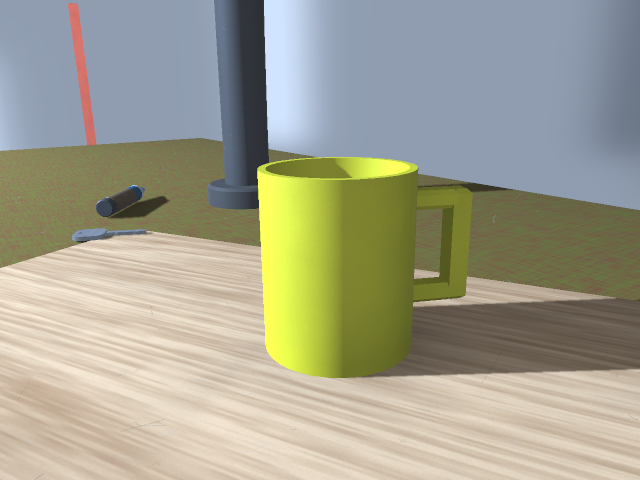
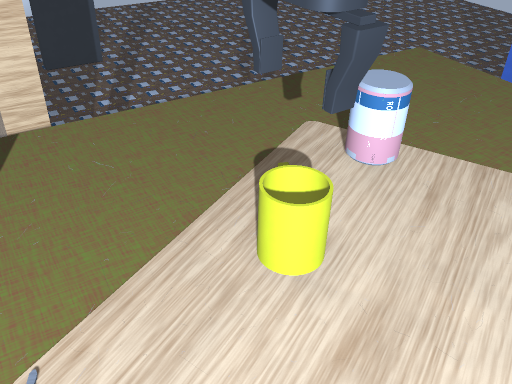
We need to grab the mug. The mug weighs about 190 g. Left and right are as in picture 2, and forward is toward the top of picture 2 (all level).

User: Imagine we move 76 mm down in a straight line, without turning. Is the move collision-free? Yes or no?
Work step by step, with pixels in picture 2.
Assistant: Path of the gripper's tip: [300, 87] to [294, 165]
Height above the table: 186 mm to 110 mm
Nothing is in the way.
Answer: Yes
